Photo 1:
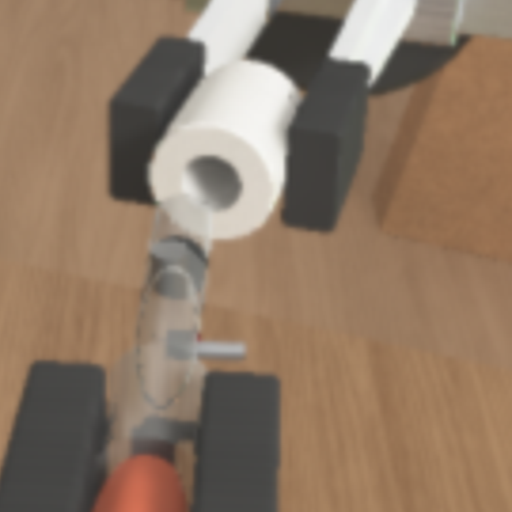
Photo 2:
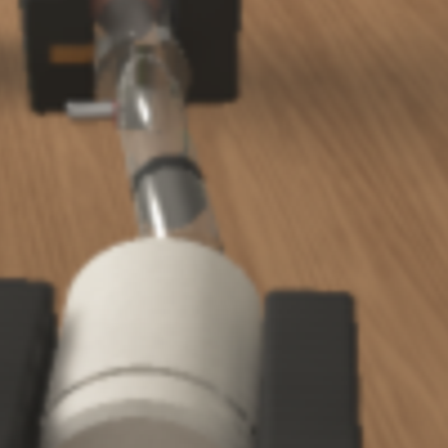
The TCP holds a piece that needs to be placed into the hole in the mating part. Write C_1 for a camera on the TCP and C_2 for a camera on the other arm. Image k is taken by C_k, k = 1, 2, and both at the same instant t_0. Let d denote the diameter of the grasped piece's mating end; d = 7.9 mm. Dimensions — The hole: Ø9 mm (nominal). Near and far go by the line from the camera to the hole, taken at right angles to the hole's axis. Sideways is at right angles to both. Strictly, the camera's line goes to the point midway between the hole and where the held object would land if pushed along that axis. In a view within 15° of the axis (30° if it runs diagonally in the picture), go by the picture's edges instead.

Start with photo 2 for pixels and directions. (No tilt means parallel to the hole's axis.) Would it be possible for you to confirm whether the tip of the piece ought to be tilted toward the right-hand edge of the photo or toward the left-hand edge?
It ought to be tilted toward the left-hand edge.

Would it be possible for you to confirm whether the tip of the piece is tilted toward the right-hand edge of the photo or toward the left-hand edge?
It is tilted toward the right-hand edge.

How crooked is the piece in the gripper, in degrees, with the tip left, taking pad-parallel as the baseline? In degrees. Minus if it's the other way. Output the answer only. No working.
0
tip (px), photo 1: [183, 217]
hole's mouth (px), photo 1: [211, 183]
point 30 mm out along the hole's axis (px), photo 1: [150, 292]
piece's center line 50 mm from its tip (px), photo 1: [150, 452]
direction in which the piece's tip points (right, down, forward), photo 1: [0.05, -0.54, 0.84]
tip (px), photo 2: [186, 261]
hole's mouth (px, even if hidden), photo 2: [165, 316]
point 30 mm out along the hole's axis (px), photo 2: [185, 151]
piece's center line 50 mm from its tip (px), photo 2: [131, 34]
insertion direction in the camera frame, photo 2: [-0.03, 0.55, -0.83]
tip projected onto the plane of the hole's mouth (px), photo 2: [179, 321]
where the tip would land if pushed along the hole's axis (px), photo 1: [202, 185]
